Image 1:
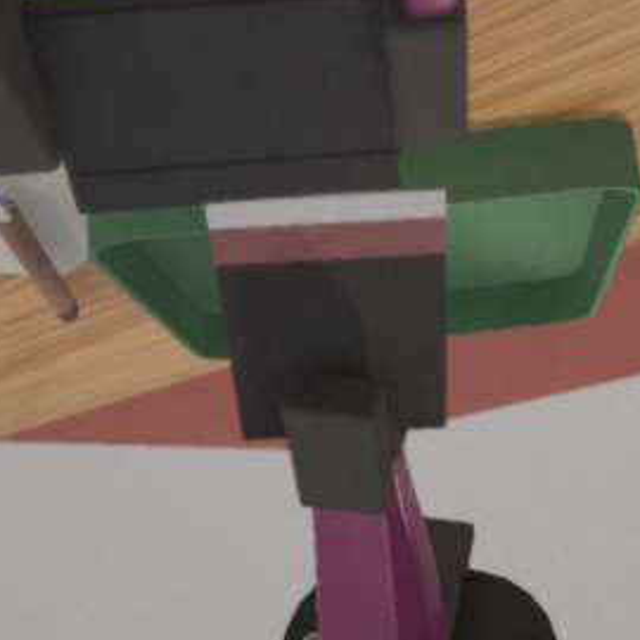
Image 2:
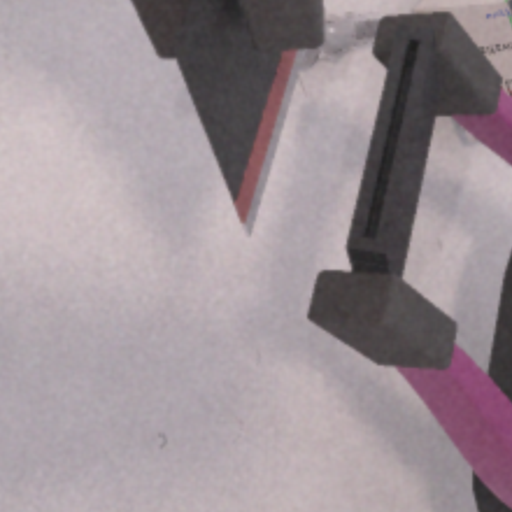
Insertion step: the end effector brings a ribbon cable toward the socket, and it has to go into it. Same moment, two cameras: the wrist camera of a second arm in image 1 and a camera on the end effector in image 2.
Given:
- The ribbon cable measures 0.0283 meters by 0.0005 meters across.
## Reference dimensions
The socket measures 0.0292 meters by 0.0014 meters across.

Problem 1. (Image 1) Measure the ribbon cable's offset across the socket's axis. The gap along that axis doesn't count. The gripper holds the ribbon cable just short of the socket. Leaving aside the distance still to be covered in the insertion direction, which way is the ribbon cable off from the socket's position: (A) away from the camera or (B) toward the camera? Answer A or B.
A
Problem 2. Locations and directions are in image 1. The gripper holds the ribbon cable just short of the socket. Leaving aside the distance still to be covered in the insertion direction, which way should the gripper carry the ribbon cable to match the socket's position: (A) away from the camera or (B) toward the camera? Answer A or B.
B
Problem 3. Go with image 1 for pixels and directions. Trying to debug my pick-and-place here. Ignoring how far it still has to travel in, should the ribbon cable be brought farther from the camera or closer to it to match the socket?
Closer
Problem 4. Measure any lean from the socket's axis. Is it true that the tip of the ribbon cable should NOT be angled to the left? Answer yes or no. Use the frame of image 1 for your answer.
no
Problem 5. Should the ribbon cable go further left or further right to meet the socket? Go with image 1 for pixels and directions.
left
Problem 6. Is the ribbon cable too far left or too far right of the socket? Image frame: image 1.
right
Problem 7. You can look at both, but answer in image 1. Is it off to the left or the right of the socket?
right
